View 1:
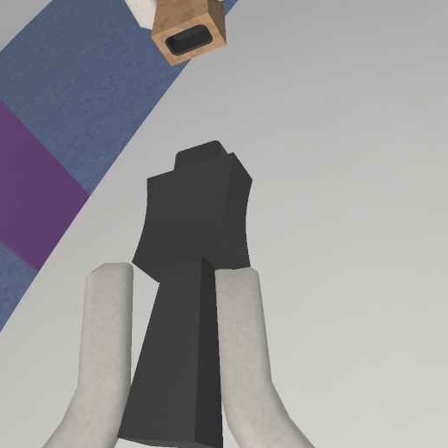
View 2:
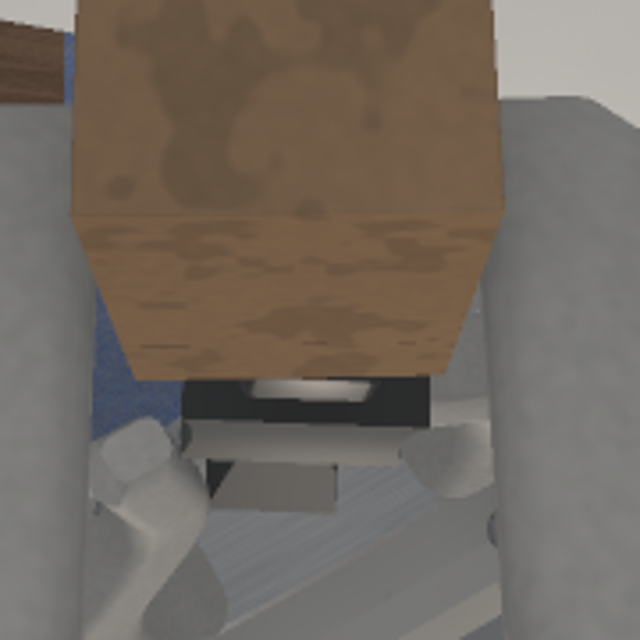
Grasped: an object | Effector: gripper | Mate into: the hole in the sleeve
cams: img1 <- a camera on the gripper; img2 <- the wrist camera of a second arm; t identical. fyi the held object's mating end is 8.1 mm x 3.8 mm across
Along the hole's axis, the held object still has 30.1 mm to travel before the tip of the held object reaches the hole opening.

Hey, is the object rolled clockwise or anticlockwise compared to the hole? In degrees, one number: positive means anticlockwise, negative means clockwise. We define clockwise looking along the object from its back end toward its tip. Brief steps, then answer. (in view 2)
Across its tip, its midline runs from (248, 346) to (380, 352)
Matched to the hole, that would run from (248, 349) to (380, 349)
So it's rolled about 2° anticlockwise
So: 2

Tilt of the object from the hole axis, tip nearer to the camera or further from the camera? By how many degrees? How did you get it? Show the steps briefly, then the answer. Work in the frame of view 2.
Tip at (314, 349)
30 mm back along its center line: (283, 437)
If it were straight, that would be at (310, 438)
The difference has a component of 0.0 px further from the camera
At about 13.32 px/mm, that's 0.0 / 13.32 = 0.0 mm
Its back end leans asin(0.0 / 30) = 0° that way
So: 0 degrees

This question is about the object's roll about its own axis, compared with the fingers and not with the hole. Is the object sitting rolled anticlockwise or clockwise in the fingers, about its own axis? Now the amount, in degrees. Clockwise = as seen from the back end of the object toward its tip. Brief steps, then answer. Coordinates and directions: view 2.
Across its tip, its midline runs from (248, 346) to (380, 352)
Square in the fingers, that would run from (256, 381) to (371, 318)
So it's rolled about 31° anticlockwise
So: 31 degrees anticlockwise

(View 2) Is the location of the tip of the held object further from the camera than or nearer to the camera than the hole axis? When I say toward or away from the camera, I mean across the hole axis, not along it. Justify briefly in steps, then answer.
View 2: tip at (314, 349), hole at (288, 279)
View 1: tip at (201, 152), hole at (188, 40)
Let g be the gap along the axis, d the offset away from view 2's camera, and s the offset to the right in view 2
s ≈ 1.3 mm
In view 2 it looks 4.1 mm out along the axis: 0.25 g - 0.97 d + 0.03 s = 4.1
In view 1 it looks 18.0 mm out along the axis: 0.53 g + 0.72 d - 0.45 s = 18.0
Solving: g = 30.2 mm, d = 3.6 mm
So: Further
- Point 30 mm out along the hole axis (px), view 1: (183, 141)
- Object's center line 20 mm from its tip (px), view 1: (190, 261)
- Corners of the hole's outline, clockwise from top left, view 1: (165, 40), (203, 24), (212, 40), (175, 55)
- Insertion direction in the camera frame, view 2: [-0.02, -0.38, -0.92]
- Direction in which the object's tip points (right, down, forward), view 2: [0.05, -0.38, -0.92]
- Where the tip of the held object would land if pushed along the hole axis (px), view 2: (321, 197)
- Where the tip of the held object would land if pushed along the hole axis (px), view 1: (203, 50)
